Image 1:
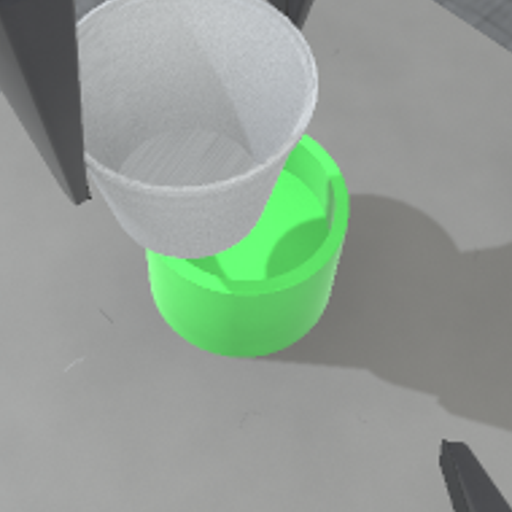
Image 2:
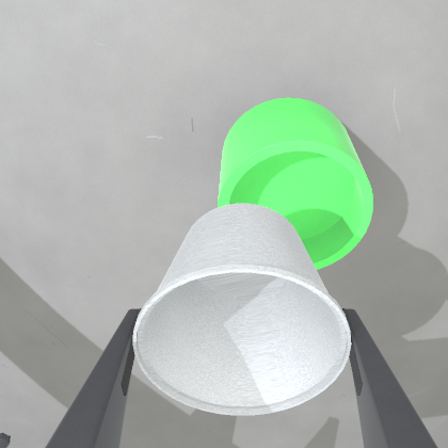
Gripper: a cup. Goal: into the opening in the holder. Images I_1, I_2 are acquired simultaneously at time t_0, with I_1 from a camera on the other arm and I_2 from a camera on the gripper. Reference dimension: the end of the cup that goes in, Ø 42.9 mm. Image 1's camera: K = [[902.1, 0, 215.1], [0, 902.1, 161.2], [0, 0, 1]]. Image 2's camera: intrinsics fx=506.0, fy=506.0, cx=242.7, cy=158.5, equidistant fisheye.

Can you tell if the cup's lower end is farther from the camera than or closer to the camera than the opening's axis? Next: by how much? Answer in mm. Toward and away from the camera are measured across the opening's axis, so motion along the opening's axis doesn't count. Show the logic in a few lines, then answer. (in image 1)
Image 1: leading end at (189, 190), opening at (245, 199)
Image 2: leading end at (242, 253), opening at (296, 212)
Let g be the gap along the axis, d the offset away from image 1's camera, and s the offset to the right in image 1
s ≈ -16.5 mm
In image 1 it looks 1.6 mm out along the axis: 0.52 g + 0.85 d + 0.05 s = 1.6
In image 2 it looks 11.5 mm out along the axis: 0.55 g - 0.49 d + 0.68 s = 11.5
Solving: g = 28.4 mm, d = -14.5 mm
Answer: Closer, 14.5 mm

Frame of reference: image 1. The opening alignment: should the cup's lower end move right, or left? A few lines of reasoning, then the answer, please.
Leading end at (189, 190), opening at (245, 199)
Gap along the axis ≈ 28.3 mm
Pushed straight in, it lands at (190, 239)
Its miss has a component of 53.5 px left
Scale that way ≈ 3.25 px/mm
Offset = 53.5 / 3.25 = 16.5 mm
Answer: Right

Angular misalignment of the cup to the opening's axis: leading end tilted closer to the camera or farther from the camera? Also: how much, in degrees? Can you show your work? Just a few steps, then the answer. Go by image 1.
Leading end at (189, 190)
30 mm back along its center line: (185, 125)
If it were straight, that would be at (186, 126)
The difference has a component of 0.6 px farther from the camera
At about 3.25 px/mm, that's 0.6 / 3.25 = 0.2 mm
Its tail end leans asin(0.2 / 30) = 0° that way
Answer: 0 degrees

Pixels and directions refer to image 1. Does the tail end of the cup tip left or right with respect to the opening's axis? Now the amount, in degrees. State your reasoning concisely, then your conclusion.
Leading end at (189, 190)
30 mm back along its center line: (185, 125)
If it were straight, that would be at (186, 126)
The difference has a component of 1.1 px left
At about 4.01 px/mm, that's 1.1 / 4.01 = 0.3 mm
Its tail end leans asin(0.3 / 30) = 1° that way, so its leading end points right
Answer: Left, 1 degree
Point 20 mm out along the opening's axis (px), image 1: (247, 163)
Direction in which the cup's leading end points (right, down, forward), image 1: [0.01, 0.56, 0.83]
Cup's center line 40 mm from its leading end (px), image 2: (242, 332)
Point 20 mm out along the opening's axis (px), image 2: (301, 241)
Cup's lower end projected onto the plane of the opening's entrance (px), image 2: (242, 211)
